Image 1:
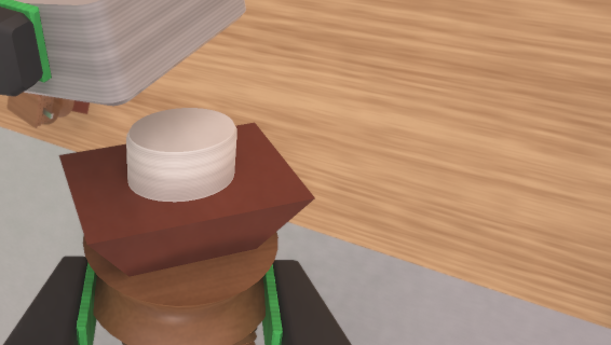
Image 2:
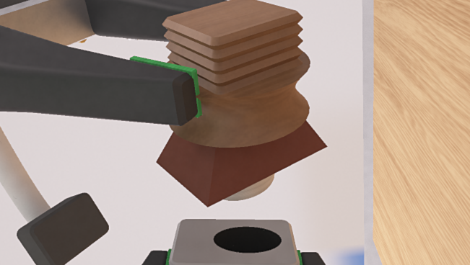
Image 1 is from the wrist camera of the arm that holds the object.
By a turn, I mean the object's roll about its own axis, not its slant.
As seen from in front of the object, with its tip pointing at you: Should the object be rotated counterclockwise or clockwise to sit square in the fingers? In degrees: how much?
clockwise, 18.8°
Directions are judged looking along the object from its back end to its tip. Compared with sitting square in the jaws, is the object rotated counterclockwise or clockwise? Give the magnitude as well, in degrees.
clockwise, 18.8°
